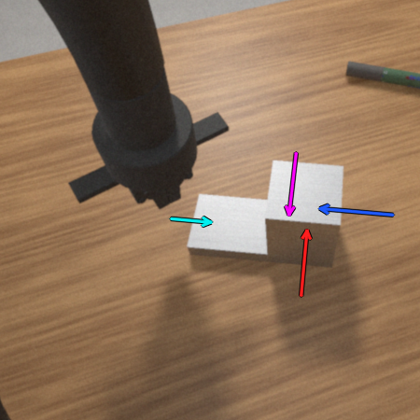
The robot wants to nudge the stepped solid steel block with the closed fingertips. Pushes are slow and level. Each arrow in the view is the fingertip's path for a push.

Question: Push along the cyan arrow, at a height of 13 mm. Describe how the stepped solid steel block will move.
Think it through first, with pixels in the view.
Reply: The push goes from (171, 218) to (210, 222).
In the view, it goes mostly right.
The center of mass is at (289, 218). Projected to the push's height, it's at (288, 229).
The push's line passes through the center of mass.
Pushing right, through the center of mass, slides it with almost no turn.
Answer: It slides along with almost no turn.
